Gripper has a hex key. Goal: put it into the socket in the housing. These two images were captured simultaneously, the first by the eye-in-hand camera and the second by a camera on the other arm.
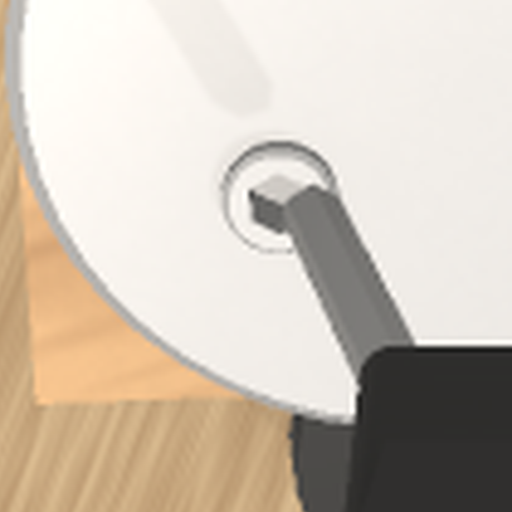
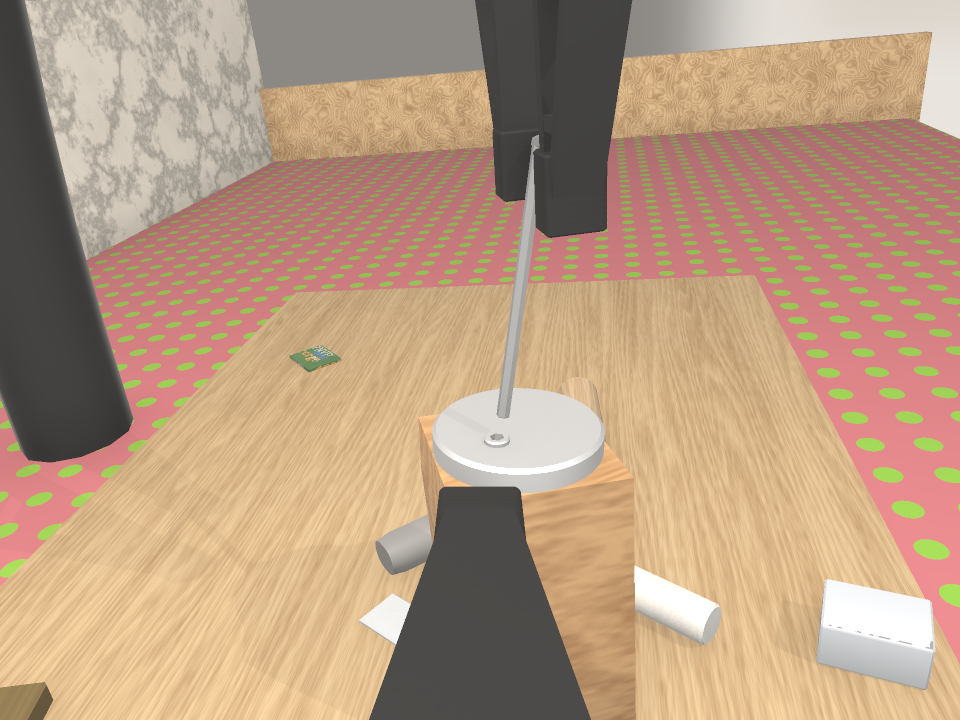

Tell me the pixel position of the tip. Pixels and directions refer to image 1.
[312, 211]
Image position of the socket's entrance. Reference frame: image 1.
[279, 204]
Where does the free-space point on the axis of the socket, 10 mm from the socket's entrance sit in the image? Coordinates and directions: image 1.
[274, 279]
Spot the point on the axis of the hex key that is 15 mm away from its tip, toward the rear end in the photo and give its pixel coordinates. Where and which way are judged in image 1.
[354, 297]
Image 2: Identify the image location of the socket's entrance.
[497, 437]
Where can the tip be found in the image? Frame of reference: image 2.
[502, 416]
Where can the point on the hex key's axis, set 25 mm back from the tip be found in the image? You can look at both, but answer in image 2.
[515, 324]
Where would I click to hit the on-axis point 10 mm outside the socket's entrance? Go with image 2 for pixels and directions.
[496, 403]
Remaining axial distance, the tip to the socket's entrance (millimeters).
5 mm
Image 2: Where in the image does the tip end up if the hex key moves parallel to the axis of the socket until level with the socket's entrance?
[502, 432]
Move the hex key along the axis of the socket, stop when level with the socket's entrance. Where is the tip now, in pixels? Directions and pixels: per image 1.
[313, 176]
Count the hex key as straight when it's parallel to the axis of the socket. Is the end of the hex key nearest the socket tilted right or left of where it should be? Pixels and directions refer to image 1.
left
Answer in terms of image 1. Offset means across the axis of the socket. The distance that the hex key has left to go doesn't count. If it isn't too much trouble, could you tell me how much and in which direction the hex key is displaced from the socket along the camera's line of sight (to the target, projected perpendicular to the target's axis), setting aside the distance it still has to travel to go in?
2 mm toward the camera
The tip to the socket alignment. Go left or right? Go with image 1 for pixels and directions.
Left
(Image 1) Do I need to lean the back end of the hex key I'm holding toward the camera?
No.
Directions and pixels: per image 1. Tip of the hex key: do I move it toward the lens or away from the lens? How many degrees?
Toward the lens, 8°
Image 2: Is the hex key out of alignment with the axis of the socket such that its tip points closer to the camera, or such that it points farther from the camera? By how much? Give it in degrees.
9° closer
